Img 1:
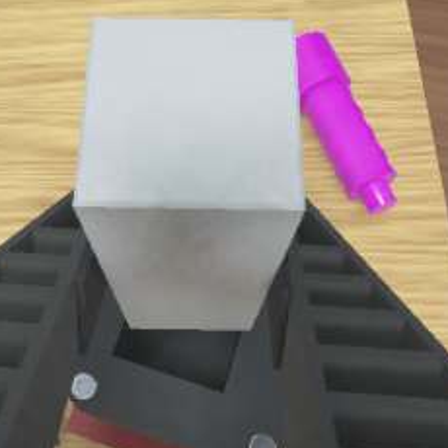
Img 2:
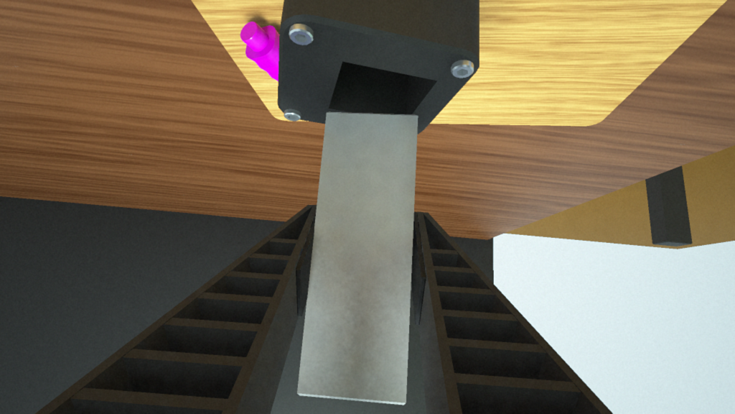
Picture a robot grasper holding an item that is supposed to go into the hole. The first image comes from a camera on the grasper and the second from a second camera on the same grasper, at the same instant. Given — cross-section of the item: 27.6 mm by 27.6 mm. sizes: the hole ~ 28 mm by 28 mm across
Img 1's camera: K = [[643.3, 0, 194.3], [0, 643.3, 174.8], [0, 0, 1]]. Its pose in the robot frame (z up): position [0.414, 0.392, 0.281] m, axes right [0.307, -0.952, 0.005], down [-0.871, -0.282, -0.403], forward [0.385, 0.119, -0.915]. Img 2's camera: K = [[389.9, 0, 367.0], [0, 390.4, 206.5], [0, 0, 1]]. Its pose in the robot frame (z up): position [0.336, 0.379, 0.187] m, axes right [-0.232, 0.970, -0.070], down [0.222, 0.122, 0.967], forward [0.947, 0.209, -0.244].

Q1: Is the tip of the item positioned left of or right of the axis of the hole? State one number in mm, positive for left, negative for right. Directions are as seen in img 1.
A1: -1.4
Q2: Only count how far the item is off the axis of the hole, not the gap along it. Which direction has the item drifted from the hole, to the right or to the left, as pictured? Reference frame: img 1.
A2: It has drifted to the right.
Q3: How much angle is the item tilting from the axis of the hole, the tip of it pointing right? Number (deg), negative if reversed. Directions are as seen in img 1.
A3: 0
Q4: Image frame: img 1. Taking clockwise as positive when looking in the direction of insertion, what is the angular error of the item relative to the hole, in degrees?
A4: -17°
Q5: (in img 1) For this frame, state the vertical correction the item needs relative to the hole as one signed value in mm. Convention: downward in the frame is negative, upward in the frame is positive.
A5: -9.3 mm
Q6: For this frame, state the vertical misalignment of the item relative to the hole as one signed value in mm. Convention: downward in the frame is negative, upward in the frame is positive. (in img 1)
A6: +9.3 mm
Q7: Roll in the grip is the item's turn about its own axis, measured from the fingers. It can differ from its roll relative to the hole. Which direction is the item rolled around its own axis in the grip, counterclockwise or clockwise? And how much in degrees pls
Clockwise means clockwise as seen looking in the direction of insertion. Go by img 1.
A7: counterclockwise, 3°
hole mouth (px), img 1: (185, 317)
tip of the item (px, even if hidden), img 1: (191, 271)
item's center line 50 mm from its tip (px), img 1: (191, 192)
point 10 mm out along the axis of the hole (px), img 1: (185, 309)
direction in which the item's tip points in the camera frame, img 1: [0.00, 0.40, 0.92]
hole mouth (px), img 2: (378, 95)
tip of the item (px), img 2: (374, 132)
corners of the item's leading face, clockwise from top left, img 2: (328, 111), (416, 114), (411, 149), (340, 146)
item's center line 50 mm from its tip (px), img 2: (363, 284)
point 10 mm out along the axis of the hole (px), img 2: (376, 124)
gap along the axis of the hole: 8.2 mm
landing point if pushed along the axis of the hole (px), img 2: (375, 110)
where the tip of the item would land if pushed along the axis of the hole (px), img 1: (191, 280)
